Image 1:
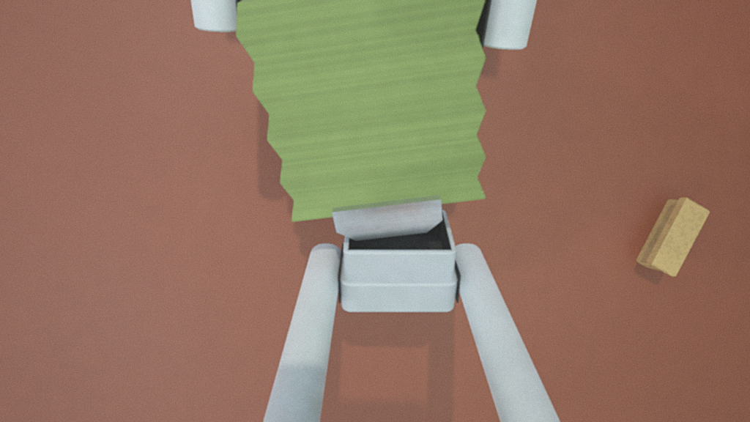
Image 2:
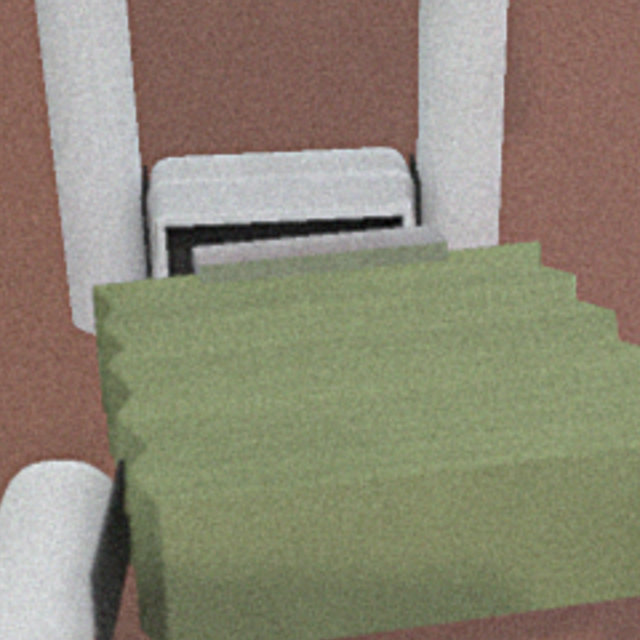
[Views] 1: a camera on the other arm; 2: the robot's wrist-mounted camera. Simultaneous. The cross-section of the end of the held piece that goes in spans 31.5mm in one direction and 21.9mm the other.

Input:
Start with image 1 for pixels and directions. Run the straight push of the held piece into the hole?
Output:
Not yet. Tilt the held piece's back end 8° to the right, pivoting on its leading end. Move the held piece 2.7 mm to the right and 1.1 mm away from the viewer. Then slide it straight in.

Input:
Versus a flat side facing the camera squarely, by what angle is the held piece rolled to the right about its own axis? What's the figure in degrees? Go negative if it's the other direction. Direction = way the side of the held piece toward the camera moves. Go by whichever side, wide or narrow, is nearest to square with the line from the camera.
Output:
-3

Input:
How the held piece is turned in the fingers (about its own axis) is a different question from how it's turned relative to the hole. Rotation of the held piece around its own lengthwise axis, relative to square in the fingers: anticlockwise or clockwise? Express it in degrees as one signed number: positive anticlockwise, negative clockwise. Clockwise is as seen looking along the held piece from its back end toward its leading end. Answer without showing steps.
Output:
0
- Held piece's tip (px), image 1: [390, 222]
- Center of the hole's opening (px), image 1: [398, 229]
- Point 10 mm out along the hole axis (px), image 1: [399, 203]
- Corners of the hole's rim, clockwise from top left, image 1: [351, 211], [442, 211], [452, 250], [347, 250]
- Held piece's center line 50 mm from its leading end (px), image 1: [367, 67]
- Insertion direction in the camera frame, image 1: [0.00, 0.84, 0.54]
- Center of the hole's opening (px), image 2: [287, 298]
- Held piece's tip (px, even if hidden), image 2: [308, 299]
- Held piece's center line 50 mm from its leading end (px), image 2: [398, 456]
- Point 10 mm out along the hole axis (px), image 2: [290, 326]
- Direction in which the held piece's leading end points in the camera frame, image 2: [-0.20, -0.34, 0.92]
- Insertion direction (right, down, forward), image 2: [-0.06, -0.36, 0.93]
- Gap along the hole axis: 3.4 mm
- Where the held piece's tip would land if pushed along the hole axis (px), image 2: [307, 291]
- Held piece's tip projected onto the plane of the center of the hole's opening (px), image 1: [390, 231]

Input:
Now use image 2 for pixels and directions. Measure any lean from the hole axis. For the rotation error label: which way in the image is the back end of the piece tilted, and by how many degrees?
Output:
Right, 8°

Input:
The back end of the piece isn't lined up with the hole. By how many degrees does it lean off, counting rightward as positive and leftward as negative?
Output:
+8°
